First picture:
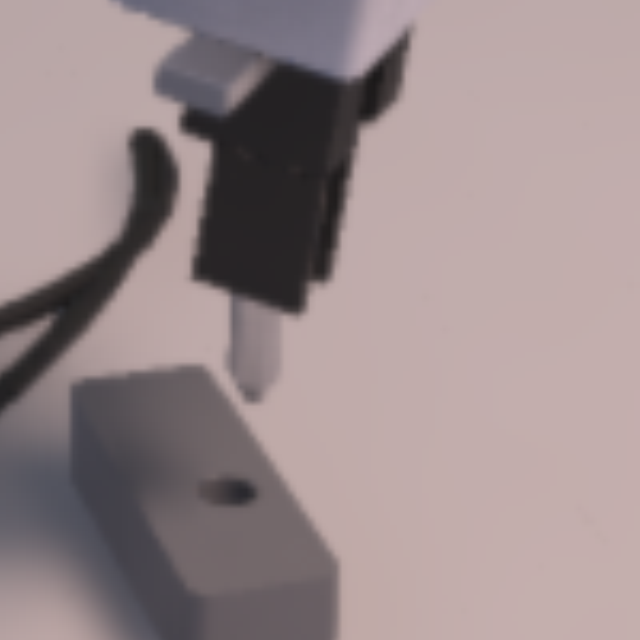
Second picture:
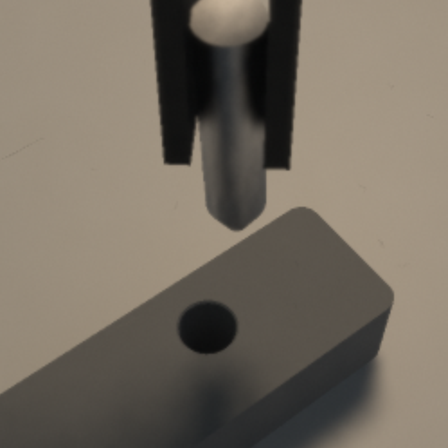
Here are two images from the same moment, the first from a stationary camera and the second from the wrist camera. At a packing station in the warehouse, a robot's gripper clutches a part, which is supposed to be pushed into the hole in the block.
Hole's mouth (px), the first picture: [227, 490]
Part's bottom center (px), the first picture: [253, 398]
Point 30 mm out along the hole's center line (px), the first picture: [231, 353]
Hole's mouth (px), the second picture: [207, 327]
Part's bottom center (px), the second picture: [236, 222]
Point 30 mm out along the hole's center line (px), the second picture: [201, 235]
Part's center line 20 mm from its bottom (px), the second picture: [233, 143]
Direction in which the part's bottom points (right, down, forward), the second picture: [0.03, 0.49, 0.87]
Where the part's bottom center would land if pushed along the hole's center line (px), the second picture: [237, 297]
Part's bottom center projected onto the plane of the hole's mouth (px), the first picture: [250, 512]
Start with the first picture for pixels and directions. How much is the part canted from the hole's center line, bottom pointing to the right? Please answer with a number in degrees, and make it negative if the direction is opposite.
0.0
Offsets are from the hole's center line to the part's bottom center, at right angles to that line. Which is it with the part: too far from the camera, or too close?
Too close to the camera, 7.5 mm.
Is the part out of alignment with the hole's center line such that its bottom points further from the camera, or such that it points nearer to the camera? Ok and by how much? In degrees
1.2° nearer
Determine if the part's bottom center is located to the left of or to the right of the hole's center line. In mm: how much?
4.6 mm right
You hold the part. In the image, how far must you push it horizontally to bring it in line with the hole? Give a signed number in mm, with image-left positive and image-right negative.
+4.6 mm
